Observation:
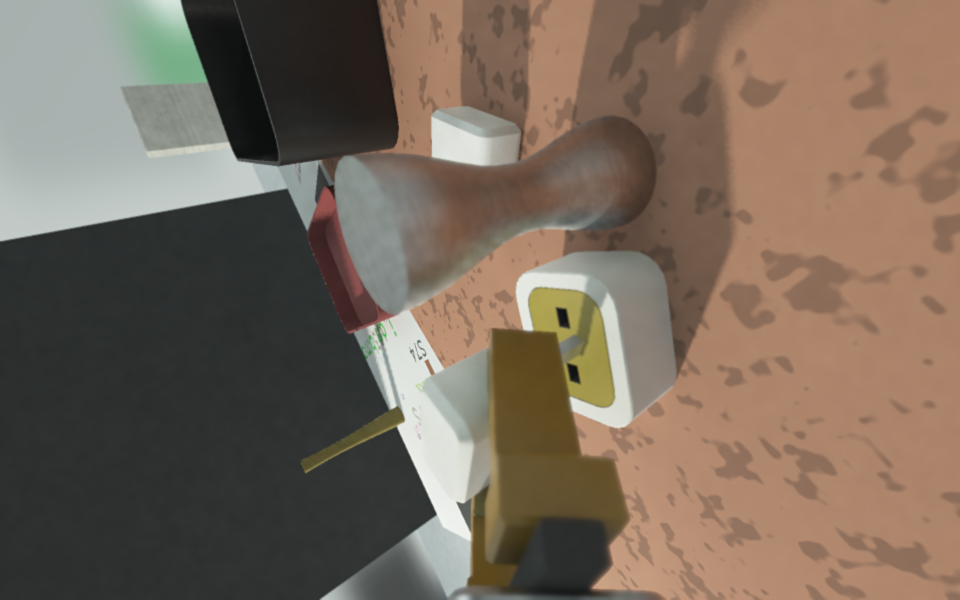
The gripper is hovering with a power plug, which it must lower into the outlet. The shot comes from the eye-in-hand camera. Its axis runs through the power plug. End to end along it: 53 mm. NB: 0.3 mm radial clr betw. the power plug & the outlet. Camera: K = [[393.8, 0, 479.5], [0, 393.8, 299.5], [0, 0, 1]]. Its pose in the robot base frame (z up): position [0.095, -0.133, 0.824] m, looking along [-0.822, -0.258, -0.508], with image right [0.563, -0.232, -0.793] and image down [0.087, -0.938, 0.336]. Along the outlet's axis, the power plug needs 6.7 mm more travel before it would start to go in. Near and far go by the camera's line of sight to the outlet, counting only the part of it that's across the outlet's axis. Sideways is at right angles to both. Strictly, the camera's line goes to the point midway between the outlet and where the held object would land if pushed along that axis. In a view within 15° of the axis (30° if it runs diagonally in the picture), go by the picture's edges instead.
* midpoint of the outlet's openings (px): [568, 346]
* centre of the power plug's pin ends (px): [569, 366]
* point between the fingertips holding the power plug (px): [507, 397]
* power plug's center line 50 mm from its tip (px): [447, 442]
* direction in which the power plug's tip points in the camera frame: [0.79, -0.34, 0.51]
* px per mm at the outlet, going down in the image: 2.8
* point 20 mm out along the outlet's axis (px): [527, 369]
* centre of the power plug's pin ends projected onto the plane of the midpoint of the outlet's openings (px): [582, 358]
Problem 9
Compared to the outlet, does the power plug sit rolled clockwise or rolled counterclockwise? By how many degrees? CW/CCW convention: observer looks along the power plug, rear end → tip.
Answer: clockwise, 31°
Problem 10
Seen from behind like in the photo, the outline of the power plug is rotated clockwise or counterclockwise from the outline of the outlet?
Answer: clockwise
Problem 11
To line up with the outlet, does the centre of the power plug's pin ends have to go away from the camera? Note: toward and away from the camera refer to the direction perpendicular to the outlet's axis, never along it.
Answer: yes
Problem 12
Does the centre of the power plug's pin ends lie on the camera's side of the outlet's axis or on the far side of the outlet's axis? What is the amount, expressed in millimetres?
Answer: camera's side, 3.1 mm
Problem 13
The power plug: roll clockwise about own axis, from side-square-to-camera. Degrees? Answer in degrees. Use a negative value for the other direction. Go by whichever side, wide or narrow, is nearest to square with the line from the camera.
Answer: -24
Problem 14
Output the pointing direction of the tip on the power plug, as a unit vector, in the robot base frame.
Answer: [0.00, 0.00, -1.00]
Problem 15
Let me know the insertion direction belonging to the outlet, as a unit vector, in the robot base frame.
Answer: [0.00, 0.00, -1.00]
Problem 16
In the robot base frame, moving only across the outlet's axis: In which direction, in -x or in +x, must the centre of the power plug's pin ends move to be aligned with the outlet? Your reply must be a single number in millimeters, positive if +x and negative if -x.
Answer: -5.9
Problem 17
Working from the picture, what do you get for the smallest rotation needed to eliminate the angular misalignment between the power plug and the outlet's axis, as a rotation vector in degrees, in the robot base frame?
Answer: [0, 0, 0]
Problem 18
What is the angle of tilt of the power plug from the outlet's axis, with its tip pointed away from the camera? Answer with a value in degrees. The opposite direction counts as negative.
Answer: 0
